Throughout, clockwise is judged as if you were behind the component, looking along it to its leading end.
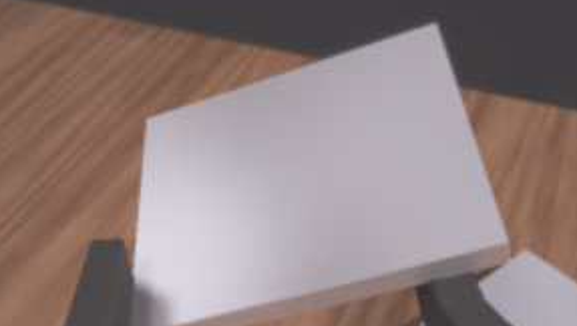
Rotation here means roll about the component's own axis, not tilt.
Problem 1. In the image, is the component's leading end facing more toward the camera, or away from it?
away

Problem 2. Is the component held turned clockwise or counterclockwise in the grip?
counterclockwise

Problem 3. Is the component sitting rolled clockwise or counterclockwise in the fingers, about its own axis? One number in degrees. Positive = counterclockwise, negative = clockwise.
17
